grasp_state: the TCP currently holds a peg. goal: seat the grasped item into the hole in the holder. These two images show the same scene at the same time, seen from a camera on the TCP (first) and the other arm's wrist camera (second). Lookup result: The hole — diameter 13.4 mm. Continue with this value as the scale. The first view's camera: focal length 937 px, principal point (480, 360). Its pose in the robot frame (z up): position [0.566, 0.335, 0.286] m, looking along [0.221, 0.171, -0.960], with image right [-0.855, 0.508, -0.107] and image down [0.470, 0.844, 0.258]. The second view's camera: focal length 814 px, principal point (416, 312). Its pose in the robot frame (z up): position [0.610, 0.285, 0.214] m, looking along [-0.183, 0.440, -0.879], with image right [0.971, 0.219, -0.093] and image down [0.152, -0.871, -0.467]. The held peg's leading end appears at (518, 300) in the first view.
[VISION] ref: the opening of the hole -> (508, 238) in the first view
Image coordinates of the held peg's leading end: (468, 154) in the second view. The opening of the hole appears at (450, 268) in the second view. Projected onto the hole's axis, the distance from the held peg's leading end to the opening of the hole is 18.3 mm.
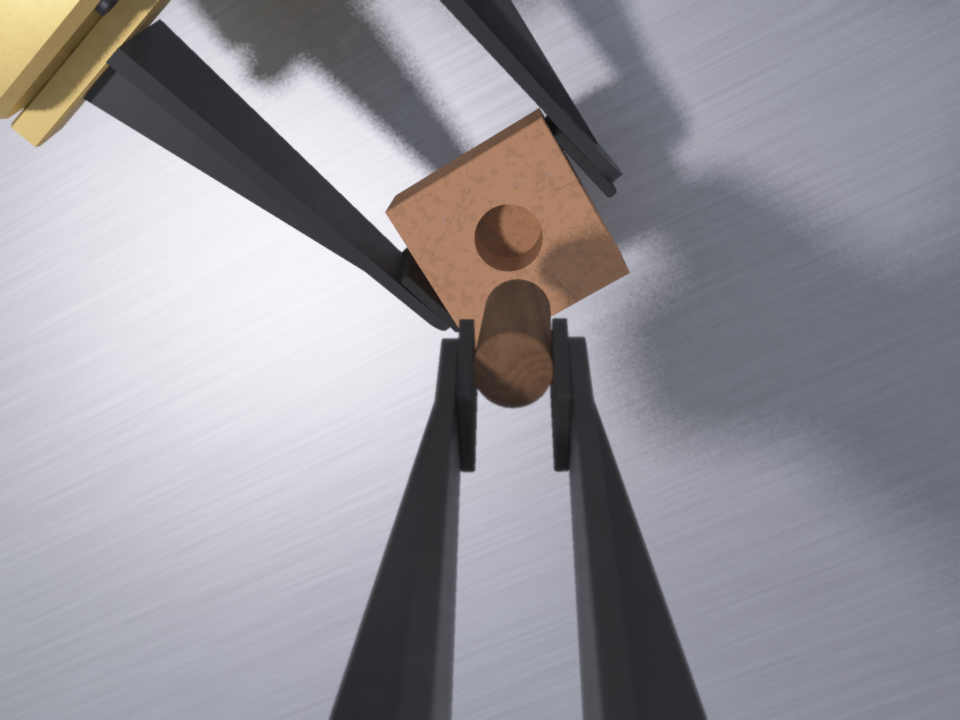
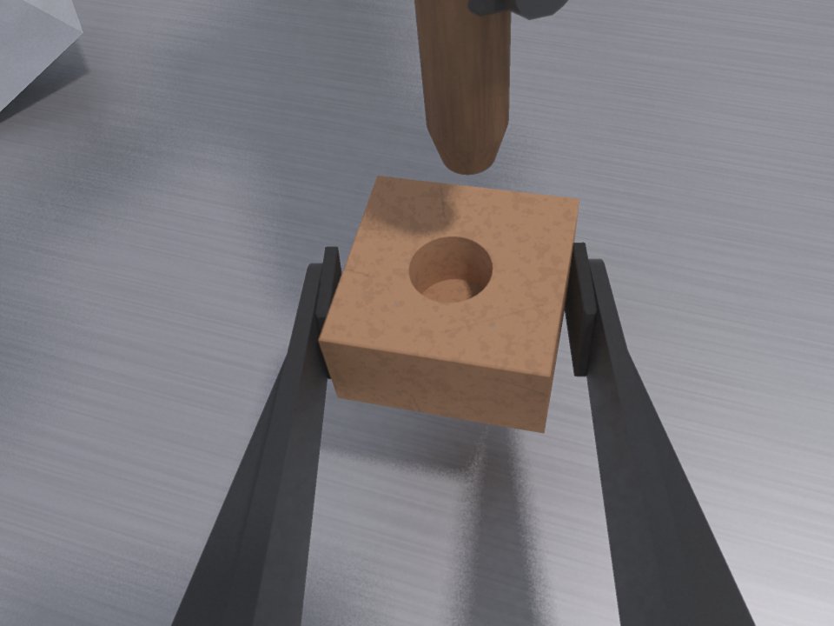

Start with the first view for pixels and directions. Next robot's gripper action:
Shift the peg 1.9 mm left and 7.2 mm toward the top of the picture. Then slide it straight in.
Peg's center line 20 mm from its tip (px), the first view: (515, 333)
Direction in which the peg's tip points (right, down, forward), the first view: [0.06, -0.32, 0.95]
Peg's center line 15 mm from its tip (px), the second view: (465, 73)
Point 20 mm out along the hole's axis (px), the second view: (443, 180)
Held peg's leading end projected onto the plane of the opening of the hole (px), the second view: (472, 236)
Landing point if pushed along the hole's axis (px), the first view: (517, 274)
